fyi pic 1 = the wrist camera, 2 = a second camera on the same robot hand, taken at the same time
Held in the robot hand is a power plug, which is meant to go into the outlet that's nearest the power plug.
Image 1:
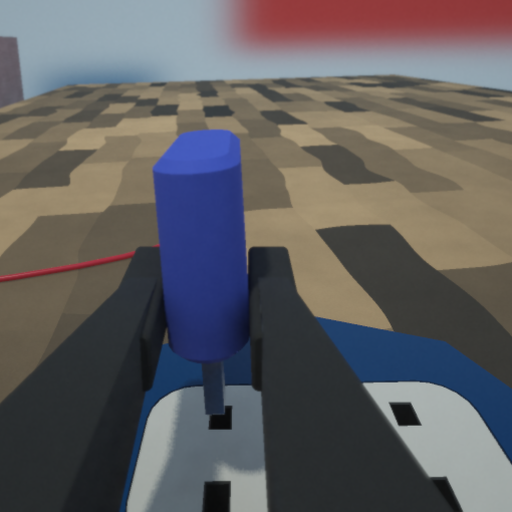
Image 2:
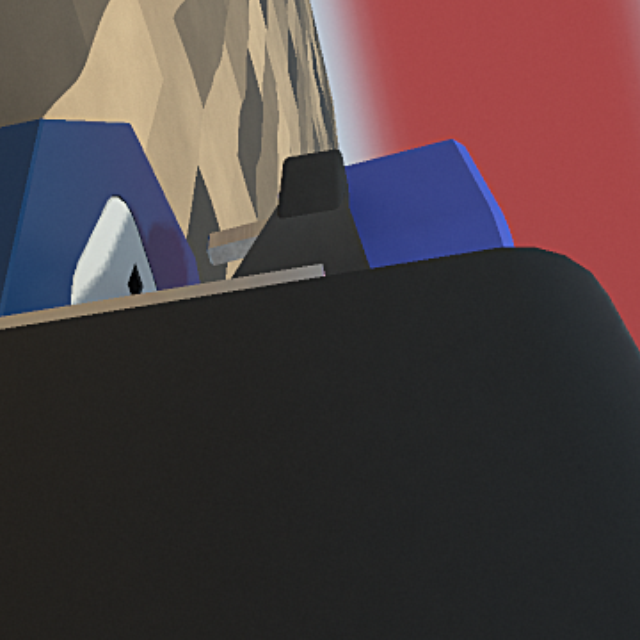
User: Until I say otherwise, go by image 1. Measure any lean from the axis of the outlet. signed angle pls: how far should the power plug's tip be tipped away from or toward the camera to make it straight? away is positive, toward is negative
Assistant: +2°
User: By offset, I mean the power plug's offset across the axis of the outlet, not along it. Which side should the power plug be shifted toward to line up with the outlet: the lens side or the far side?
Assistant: the lens side
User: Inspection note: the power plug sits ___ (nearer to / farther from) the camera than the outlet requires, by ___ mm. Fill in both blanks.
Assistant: Farther from, 8 mm
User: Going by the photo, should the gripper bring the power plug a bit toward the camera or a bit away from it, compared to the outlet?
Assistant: A bit toward the camera, 8 mm.
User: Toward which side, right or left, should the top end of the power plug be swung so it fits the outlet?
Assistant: right
